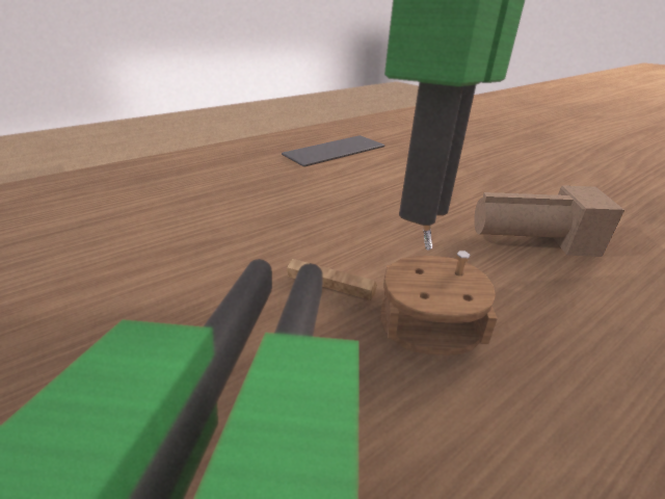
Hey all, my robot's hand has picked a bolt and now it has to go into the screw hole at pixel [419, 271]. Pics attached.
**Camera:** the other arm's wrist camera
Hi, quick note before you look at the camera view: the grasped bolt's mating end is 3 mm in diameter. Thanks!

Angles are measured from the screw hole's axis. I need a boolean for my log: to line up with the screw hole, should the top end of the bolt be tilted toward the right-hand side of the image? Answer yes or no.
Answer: yes

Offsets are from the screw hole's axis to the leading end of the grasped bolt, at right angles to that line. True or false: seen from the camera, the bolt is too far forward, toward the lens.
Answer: False

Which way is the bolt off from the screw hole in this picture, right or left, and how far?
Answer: Right, 2.1 mm

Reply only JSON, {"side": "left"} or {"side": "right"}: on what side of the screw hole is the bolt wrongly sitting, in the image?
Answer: {"side": "right"}

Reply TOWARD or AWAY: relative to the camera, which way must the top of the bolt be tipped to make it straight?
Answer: AWAY

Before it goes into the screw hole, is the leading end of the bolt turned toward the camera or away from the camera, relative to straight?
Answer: away
